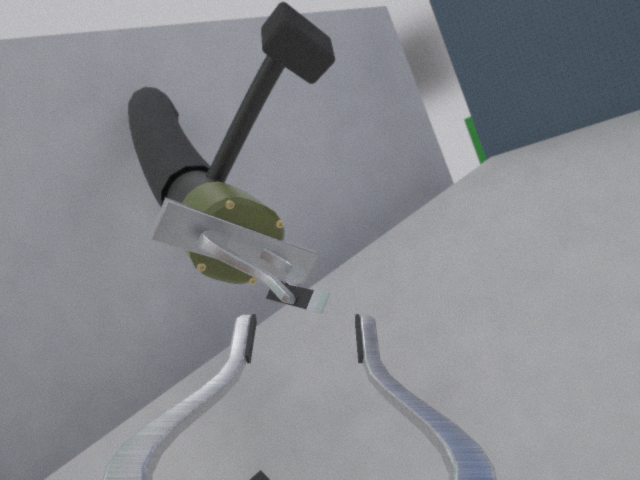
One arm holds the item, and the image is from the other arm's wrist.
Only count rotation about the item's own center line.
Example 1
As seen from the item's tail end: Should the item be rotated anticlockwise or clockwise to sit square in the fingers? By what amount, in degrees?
10° clockwise
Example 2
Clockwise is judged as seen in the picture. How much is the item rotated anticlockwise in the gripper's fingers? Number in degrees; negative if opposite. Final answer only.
-10
